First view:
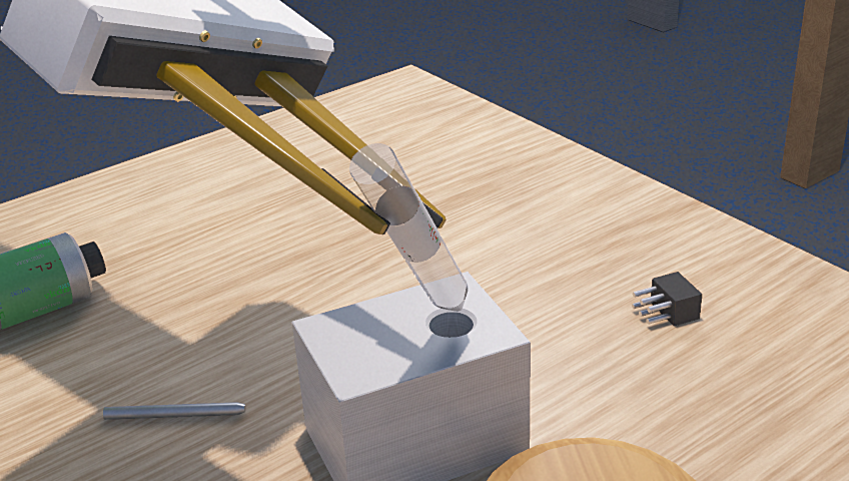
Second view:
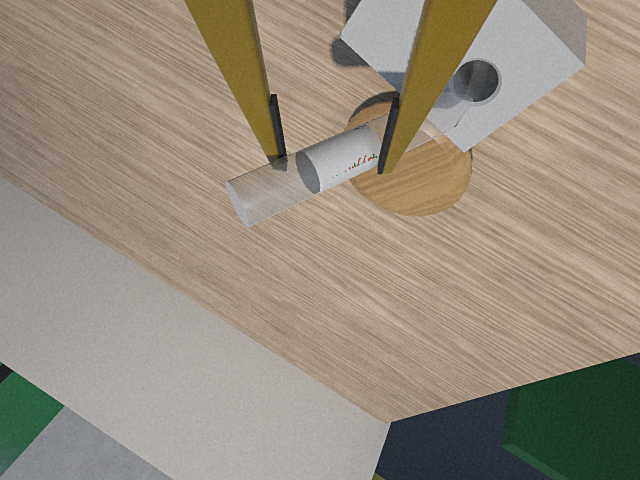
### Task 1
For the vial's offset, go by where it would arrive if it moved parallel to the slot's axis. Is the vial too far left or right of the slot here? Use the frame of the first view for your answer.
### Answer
right

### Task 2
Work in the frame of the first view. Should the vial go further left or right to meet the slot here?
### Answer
left

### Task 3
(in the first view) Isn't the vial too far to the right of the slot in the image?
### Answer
Yes

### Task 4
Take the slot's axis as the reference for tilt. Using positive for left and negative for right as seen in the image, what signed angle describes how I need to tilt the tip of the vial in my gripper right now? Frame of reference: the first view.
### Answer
15°

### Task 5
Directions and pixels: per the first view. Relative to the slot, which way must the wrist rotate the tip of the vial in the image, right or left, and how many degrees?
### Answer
Left, 15 degrees

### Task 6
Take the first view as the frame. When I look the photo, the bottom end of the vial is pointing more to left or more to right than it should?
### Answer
right

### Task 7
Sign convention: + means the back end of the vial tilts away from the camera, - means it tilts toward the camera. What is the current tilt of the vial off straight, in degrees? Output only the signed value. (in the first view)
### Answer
-27

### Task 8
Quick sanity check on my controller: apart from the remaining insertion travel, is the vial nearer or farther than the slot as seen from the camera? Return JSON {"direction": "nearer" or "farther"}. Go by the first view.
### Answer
{"direction": "nearer"}

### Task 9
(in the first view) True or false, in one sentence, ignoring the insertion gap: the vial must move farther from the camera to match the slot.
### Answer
True, it must move farther from the camera.
